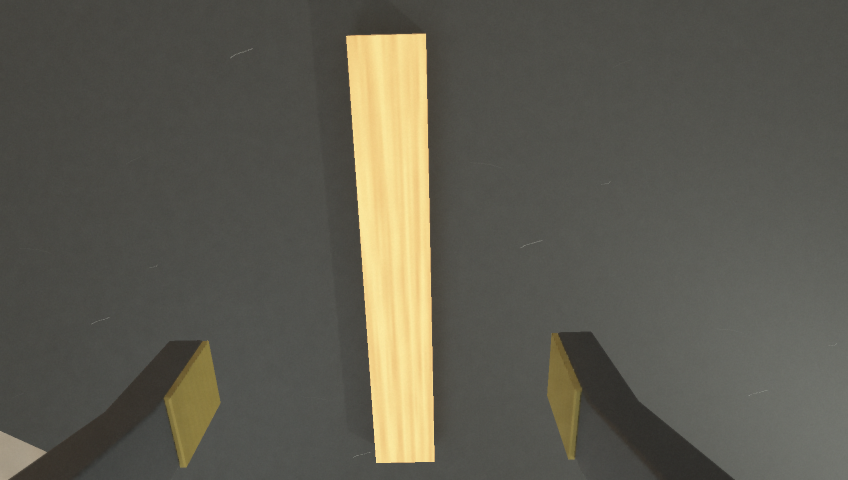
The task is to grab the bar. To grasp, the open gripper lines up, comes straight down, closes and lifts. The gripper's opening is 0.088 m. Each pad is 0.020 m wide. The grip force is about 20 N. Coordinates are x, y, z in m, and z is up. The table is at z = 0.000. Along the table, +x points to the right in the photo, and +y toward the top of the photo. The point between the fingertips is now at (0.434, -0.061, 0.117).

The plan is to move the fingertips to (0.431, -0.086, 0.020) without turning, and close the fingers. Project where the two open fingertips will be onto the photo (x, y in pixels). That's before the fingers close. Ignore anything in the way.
(291, 289) and (489, 284)

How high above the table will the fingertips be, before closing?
0.020 m

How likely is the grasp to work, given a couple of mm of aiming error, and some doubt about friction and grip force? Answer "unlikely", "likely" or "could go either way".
unlikely

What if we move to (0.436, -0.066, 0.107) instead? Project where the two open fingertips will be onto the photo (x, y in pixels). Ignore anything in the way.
(235, 363) and (545, 356)

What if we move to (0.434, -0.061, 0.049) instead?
(277, 265) and (510, 260)

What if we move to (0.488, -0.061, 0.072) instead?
(418, 293) and (677, 287)

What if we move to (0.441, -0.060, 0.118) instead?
(239, 371) and (576, 363)

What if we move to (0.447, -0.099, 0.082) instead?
(301, 402) and (554, 397)

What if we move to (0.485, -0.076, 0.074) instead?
(411, 333) and (666, 327)

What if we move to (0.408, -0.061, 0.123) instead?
(102, 385) and (448, 377)

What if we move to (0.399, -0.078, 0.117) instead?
(93, 423) and (413, 416)
